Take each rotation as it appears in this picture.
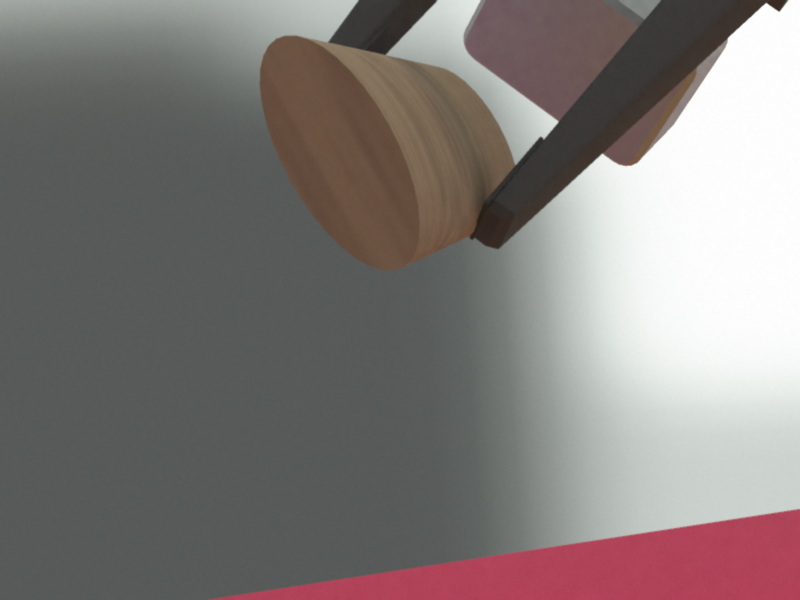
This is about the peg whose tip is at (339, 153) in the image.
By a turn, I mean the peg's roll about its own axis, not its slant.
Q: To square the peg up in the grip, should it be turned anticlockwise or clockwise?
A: Anticlockwise
